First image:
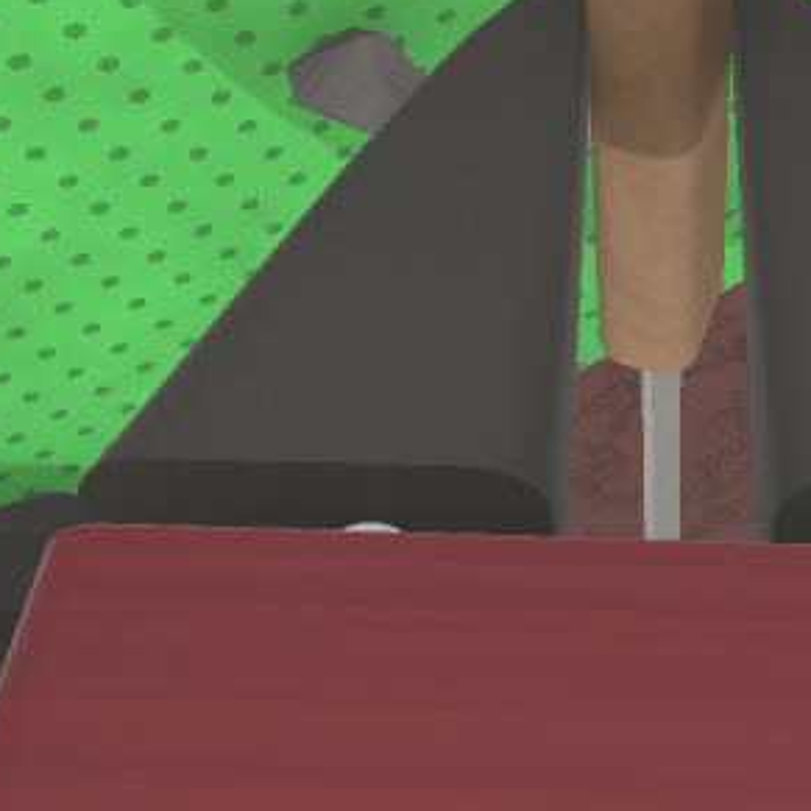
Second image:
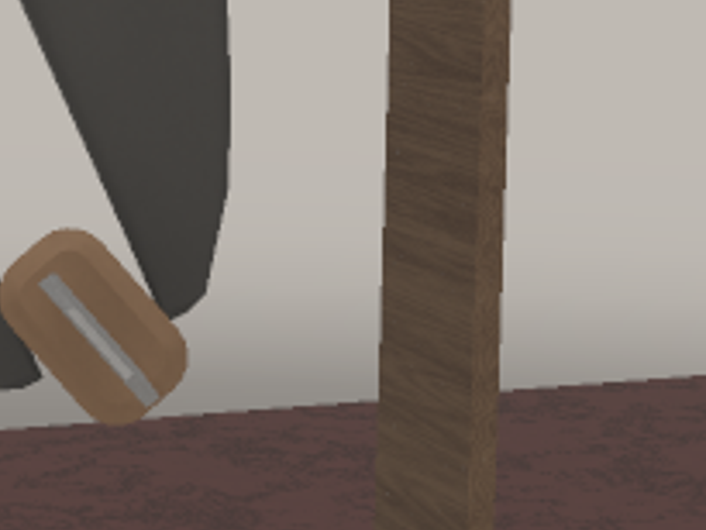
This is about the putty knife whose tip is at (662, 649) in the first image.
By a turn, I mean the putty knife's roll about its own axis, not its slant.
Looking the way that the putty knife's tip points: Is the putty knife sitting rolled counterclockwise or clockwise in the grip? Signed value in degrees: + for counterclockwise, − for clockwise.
-17

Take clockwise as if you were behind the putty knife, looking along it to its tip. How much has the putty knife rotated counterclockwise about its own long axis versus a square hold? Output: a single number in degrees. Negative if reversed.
-17

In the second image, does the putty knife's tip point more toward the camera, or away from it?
Toward

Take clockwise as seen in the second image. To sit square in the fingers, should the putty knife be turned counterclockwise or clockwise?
Clockwise
